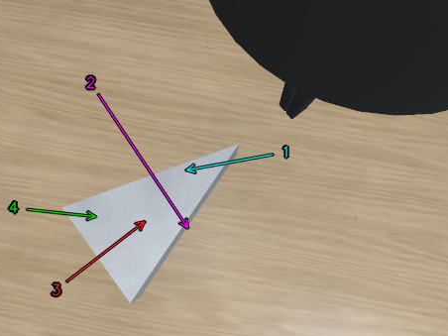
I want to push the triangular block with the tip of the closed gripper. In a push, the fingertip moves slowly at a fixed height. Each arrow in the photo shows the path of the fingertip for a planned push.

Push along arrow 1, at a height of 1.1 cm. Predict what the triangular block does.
It slides, and turns counterclockwise by about 25° (seen from above).
